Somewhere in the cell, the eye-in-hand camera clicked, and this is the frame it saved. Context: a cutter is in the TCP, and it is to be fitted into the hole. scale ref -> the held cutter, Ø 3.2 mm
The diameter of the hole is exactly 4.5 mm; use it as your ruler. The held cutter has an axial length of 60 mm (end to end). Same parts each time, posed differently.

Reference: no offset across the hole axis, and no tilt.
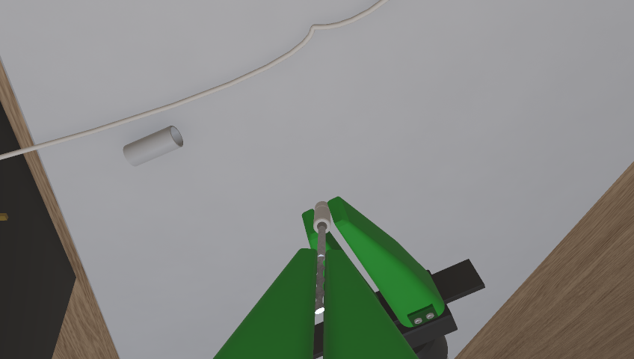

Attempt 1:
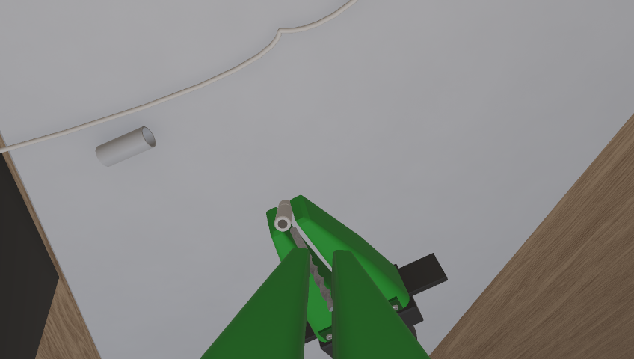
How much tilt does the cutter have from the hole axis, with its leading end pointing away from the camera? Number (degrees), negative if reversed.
3
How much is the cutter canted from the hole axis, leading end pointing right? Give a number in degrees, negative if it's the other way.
-14
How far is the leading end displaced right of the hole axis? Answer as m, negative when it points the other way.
0.0052
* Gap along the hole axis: 0.0120 m

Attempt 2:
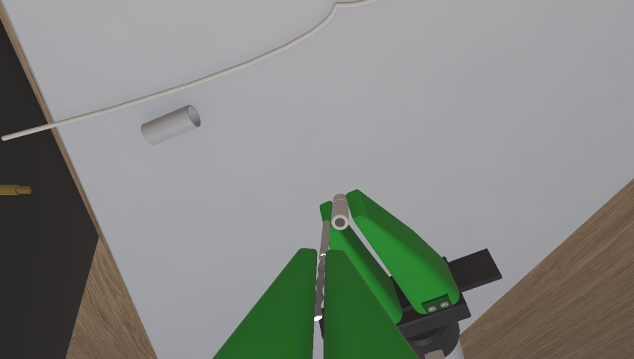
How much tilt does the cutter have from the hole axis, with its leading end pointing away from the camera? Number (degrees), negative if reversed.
0
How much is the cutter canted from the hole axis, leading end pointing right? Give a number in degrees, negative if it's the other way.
0
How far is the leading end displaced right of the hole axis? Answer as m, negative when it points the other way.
-0.0056
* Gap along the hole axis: 0.0016 m

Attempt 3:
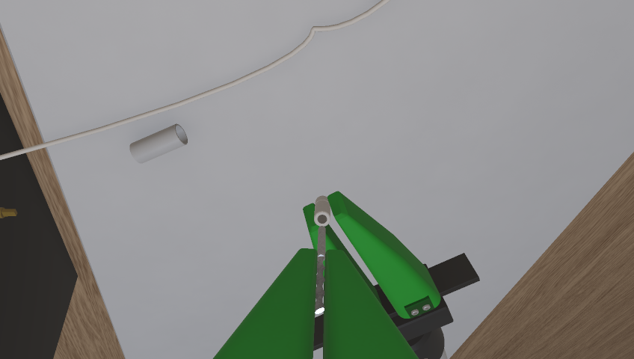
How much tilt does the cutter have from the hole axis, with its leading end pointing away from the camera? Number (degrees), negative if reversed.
0
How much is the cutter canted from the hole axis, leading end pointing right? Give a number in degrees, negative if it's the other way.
0
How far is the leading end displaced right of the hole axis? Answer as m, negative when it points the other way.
0.0000
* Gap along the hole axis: 0.0119 m

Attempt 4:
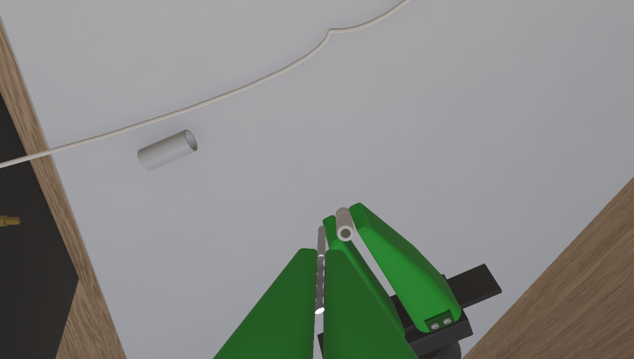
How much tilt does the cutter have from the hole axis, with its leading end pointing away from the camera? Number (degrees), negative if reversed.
0
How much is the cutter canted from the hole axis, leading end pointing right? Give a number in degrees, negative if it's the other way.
0
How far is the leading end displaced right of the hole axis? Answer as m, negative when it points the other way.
-0.0101
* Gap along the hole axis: 0.0011 m

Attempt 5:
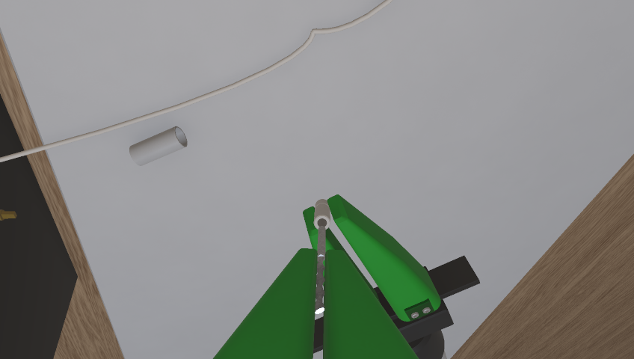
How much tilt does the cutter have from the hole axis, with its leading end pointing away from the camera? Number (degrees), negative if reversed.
0
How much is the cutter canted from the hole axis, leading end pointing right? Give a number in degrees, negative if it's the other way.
0
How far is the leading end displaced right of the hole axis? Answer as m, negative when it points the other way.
0.0000
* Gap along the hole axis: 0.0111 m

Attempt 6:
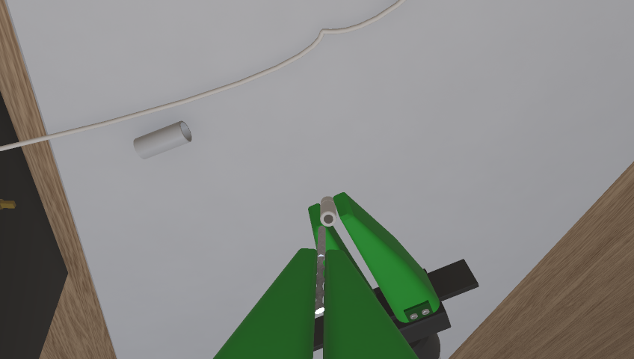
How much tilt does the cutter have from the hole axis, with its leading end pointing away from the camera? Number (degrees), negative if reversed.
-1
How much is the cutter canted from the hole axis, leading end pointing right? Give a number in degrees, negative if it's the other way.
0
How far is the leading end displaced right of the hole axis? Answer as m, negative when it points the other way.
-0.0029
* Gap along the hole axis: 0.0127 m

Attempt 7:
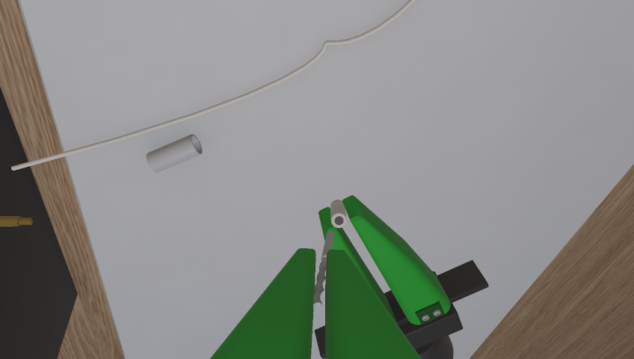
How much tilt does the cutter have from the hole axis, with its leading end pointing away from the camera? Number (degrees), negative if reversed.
1
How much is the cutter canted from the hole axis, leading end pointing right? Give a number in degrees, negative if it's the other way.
5
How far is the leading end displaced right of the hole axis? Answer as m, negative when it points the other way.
-0.0042
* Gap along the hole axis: 0.0186 m
